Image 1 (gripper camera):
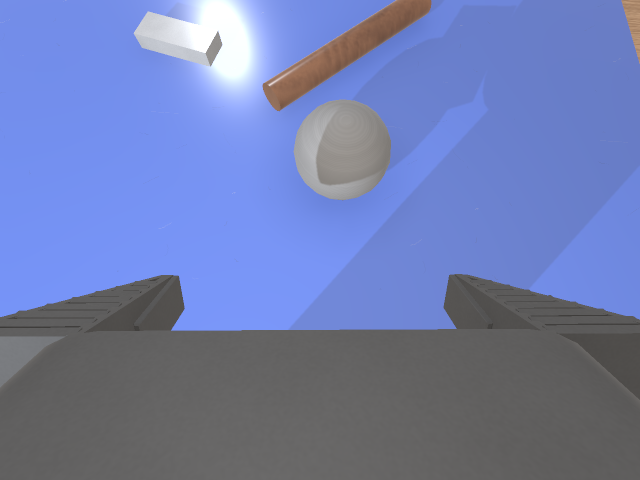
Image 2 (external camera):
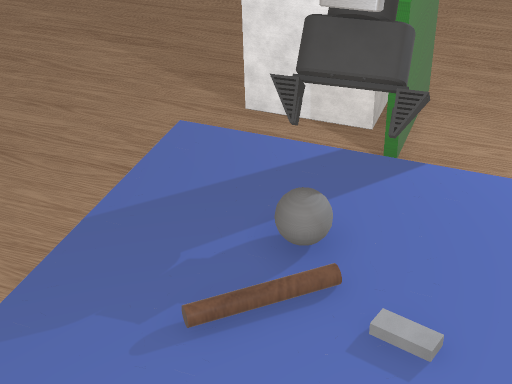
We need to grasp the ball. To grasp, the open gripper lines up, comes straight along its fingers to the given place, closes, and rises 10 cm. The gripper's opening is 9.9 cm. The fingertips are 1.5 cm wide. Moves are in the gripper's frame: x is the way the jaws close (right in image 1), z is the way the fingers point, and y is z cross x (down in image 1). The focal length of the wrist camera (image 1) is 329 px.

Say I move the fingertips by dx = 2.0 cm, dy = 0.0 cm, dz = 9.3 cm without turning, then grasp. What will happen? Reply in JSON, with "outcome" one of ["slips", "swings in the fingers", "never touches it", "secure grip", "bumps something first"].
{"outcome": "never touches it"}

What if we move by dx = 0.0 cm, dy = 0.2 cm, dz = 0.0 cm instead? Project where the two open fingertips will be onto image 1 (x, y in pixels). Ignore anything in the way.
[183, 296] and [444, 295]

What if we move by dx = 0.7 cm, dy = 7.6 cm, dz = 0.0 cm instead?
[222, 434] and [435, 431]

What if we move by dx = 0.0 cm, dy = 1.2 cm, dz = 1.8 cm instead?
[201, 293] and [426, 293]

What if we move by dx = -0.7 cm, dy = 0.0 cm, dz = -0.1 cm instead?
[162, 293] and [428, 292]
